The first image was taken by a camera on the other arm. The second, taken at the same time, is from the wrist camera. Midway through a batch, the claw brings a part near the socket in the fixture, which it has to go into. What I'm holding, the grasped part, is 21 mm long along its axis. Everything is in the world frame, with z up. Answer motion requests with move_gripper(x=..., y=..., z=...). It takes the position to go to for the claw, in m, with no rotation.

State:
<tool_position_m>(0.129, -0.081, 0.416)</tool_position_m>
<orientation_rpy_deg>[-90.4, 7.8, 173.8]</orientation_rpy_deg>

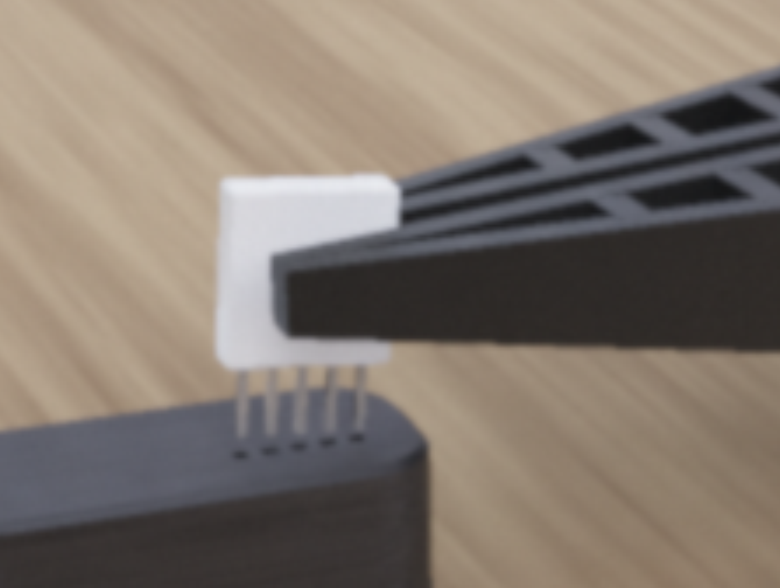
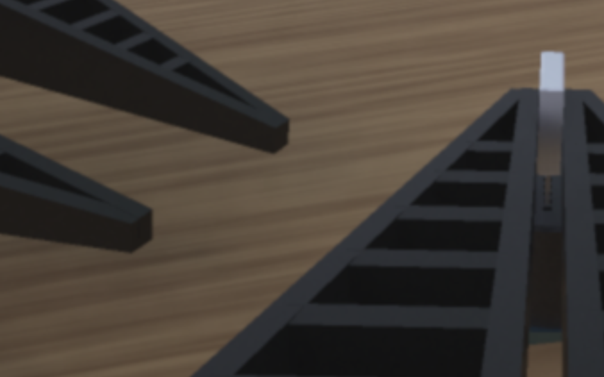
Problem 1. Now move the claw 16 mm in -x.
move_gripper(x=0.113, y=-0.081, z=0.416)
